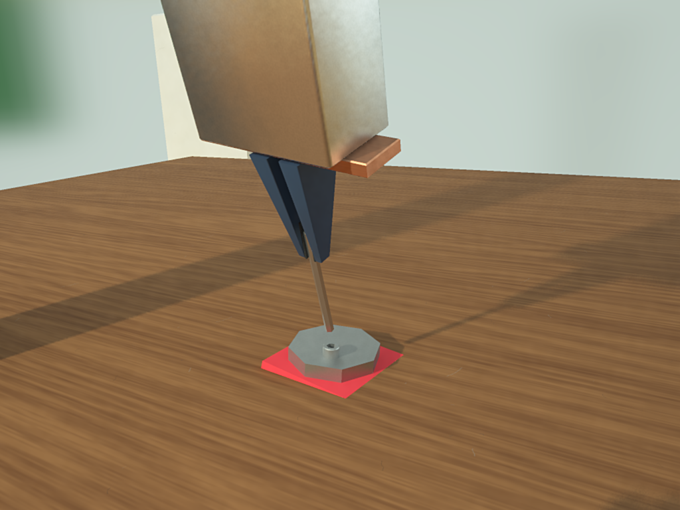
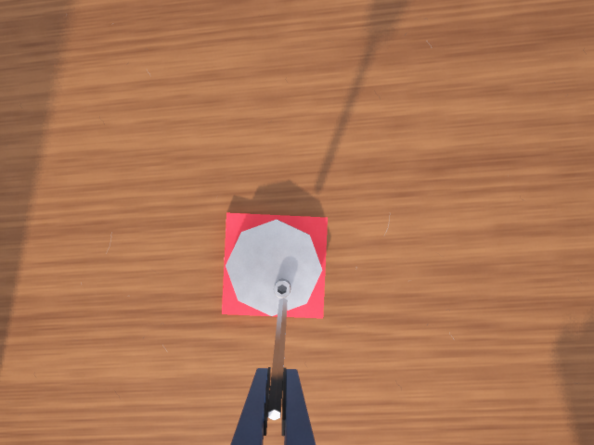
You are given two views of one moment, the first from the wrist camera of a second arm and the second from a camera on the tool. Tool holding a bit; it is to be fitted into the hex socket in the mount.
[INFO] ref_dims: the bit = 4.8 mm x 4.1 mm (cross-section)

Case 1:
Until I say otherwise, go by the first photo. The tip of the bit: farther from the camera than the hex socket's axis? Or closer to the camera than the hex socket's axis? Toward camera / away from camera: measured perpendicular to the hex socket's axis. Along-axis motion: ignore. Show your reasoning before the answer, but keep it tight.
The first photo: leading end at [329, 329], hex socket at [331, 345]
The second photo: leading end at [283, 301], hex socket at [282, 289]
Let g be the gap along the axis, d the offset away from the first photo's camera, and s the offset to the right in the first photo
s ≈ -1.1 mm
In the first photo it looks 8.3 mm out along the axis: 0.88 g + 0.48 d = 8.3
In the second photo it looks 5.7 mm out along the axis: 0.21 g - 0.71 d - 0.68 s = 5.7
Solving: g = 11.4 mm, d = -3.6 mm
=> closer
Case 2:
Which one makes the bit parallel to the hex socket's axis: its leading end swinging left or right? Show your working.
Leading end at [329, 329]
30 mm back along its center line: [320, 285]
If it were straight, that would be at [331, 277]
The difference has a component of 11.1 px left
At about 1.98 px/mm, that's 11.1 / 1.98 = 5.6 mm
Its back end leans asin(5.6 / 30) = 11° that way, so its leading end points right
=> left
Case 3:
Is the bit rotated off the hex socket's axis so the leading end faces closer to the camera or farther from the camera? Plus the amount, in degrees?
farther, 15°
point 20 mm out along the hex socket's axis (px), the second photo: [280, 298]
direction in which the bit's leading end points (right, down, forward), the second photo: [0.00, -0.31, 0.95]
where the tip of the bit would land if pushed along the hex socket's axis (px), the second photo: [284, 296]
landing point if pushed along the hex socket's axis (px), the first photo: [329, 348]
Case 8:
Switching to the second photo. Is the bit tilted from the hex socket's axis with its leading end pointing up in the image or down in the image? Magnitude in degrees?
up, 19°
